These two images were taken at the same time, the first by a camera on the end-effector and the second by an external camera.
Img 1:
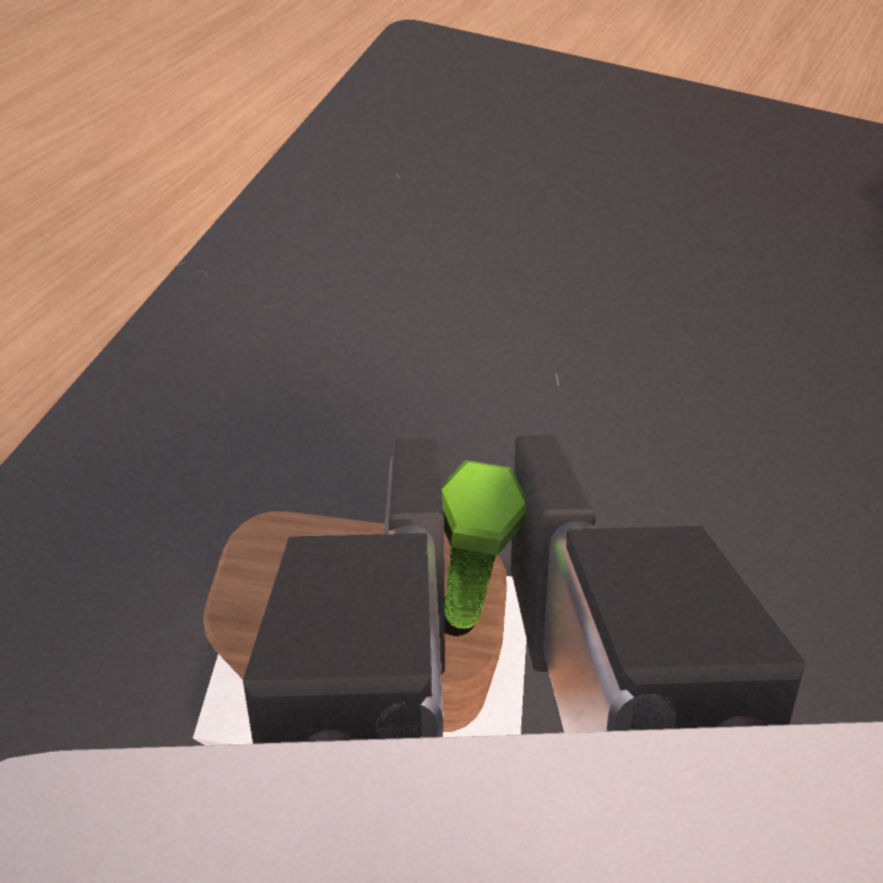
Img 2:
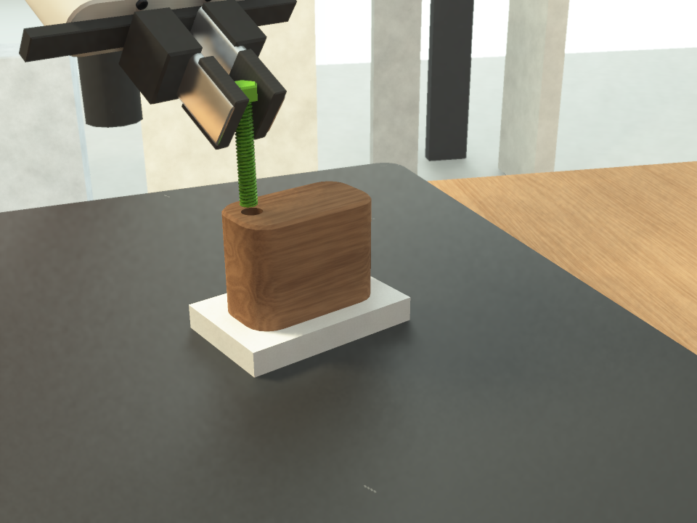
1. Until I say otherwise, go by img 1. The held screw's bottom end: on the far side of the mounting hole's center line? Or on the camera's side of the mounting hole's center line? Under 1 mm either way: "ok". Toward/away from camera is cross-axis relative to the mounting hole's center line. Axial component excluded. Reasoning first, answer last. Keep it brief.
Img 1: tip at x=462, y=610, mounting hole at x=455, y=614
Img 2: tip at x=248, y=204, mounting hole at x=252, y=211
Let g be the gap along the axis, d the offset away from img 1's camera, and s the offset to the right in img 1
s ≈ 1.3 mm
In img 1 it looks 1.0 mm out along the axis: 0.32 g + 0.95 d - 0.01 s = 1.0
In img 2 it looks 3.0 mm out along the axis: 0.94 g - 0.3 d - 0.18 s = 3.0
Solving: g = 3.4 mm, d = -0.1 mm
Answer: ok
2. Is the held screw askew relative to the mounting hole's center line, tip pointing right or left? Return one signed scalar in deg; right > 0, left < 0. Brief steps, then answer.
Tip at x=462, y=610
50 mm back along its center line: x=482, y=501
If it were straight, that would be at x=477, y=501
The difference has a component of 5.3 px right
At about 6.63 px/mm, that's 5.3 / 6.63 = 0.8 mm
Its back end leans asin(0.8 / 50) = 1° that way, so its tip points left
Answer: -1
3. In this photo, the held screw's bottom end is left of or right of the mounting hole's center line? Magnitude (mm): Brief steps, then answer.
Tip at x=462, y=610, mounting hole at x=455, y=614
Gap along the axis ≈ 3.4 mm
Pushed straight in, it lands at x=461, y=616
Its miss has a component of 6.1 px right
Scale that way ≈ 4.61 px/mm
Offset = 6.1 / 4.61 = 1.3 mm
Answer: 1.3 mm right
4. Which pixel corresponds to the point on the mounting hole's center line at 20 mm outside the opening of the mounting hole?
x=459, y=581
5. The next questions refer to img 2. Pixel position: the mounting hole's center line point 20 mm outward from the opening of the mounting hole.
x=249, y=166
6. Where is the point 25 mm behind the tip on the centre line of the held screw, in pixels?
x=245, y=147
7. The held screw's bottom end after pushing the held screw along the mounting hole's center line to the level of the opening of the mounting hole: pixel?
x=249, y=212
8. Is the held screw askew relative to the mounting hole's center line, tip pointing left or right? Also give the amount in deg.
1° right
